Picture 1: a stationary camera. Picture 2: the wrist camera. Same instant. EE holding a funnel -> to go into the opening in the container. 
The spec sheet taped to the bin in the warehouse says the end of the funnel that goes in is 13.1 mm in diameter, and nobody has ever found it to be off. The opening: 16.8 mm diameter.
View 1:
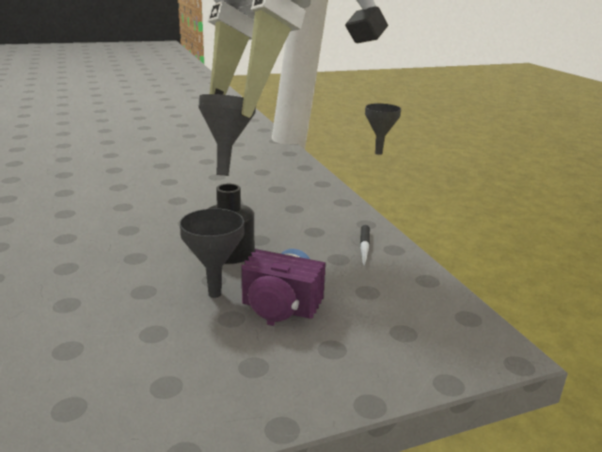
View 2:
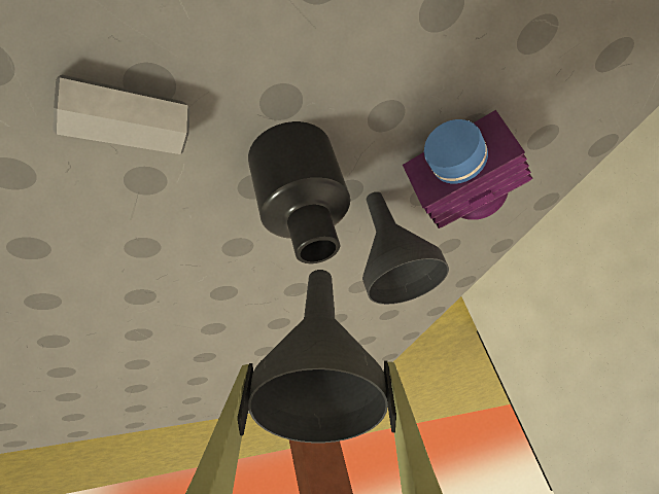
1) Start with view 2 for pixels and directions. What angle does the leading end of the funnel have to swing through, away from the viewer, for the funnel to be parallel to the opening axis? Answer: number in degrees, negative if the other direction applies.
-18
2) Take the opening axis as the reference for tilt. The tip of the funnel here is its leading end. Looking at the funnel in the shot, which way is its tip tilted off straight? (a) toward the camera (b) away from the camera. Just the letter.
b
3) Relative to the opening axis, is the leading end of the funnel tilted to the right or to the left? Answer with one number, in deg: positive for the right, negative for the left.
11
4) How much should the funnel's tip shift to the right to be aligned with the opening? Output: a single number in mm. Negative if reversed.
2.5
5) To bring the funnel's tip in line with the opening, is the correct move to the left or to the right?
Right
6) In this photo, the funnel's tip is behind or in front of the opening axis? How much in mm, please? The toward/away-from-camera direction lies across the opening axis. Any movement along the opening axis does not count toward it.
Behind, 4.0 mm
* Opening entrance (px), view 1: [228, 187]
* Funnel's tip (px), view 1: [222, 175]
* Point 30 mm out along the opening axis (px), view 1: [227, 154]
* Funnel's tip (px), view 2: [320, 278]
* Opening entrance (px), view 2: [318, 251]
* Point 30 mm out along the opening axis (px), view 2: [334, 308]
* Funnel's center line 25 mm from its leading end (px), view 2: [319, 320]
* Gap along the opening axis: 11.6 mm
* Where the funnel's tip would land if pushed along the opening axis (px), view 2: [314, 257]
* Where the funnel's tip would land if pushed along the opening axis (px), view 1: [223, 188]
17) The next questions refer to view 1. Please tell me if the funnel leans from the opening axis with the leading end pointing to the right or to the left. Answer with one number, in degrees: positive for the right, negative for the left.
-6
